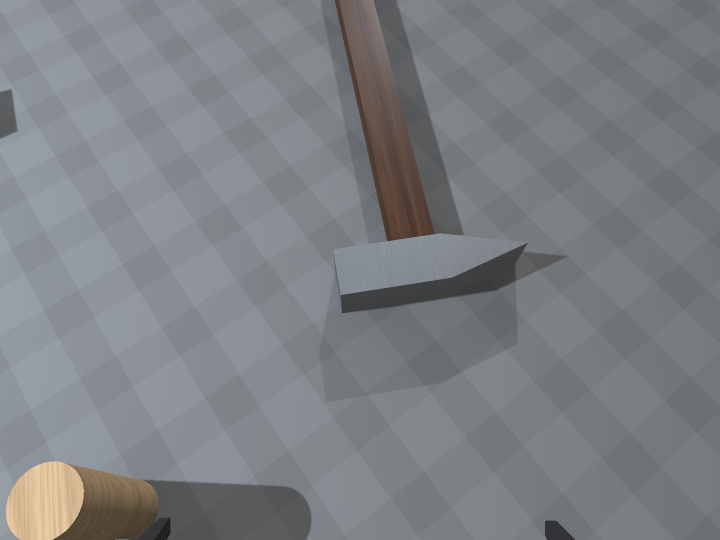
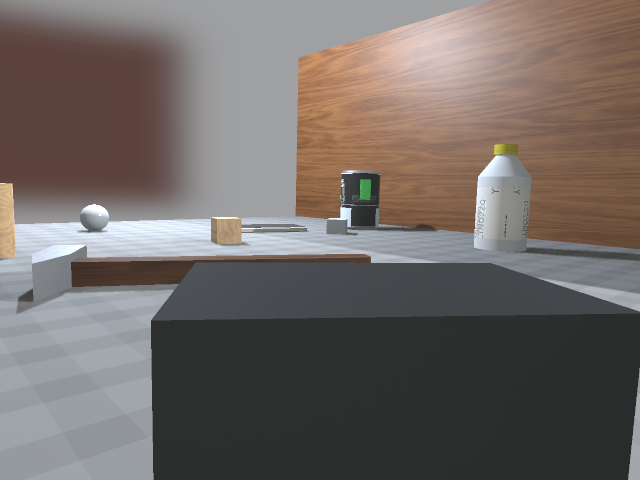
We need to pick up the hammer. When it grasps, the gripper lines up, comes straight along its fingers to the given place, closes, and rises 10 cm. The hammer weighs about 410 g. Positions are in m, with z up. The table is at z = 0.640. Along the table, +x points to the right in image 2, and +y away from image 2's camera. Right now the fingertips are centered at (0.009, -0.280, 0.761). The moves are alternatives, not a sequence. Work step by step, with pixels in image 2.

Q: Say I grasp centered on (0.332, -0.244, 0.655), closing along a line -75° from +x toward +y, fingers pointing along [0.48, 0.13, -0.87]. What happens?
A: Open fingertips: (315, 252) and (344, 268)
Their height above the table: 0.015 m
Way in: clear.
The fingers overlap it by 0.005 m from their tips.
Width at the pads: 0.021 m
Once gripped, the pads press on it head-on.
Weight: about 410 g
Center of mass: (84, 267)
That's more twist than the pads can resist.
Answer: It swings in the fingers, since they grip too far from its center of mass.

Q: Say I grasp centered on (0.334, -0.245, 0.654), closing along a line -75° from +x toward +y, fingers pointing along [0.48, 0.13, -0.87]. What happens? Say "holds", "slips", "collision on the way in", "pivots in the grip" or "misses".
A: Open fingertips: (317, 253) and (346, 269)
Their height above the table: 0.014 m
Way in: clear.
The fingers overlap it by 0.006 m from their tips.
Width at the pads: 0.021 m
Once gripped, the pads press on it head-on.
Weight: about 410 g
Center of mass: (84, 267)
That's more twist than the pads can resist.
Answer: pivots in the grip
